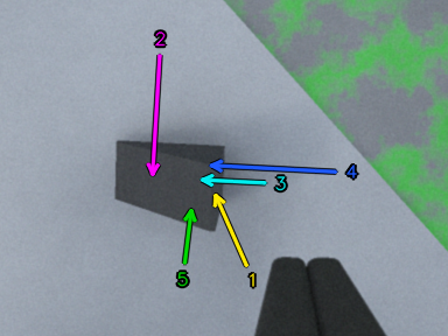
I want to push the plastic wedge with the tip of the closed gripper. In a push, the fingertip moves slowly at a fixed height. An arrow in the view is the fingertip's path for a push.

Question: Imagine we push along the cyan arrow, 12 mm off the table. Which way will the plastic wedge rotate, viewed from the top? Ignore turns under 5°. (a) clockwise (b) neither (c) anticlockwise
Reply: b
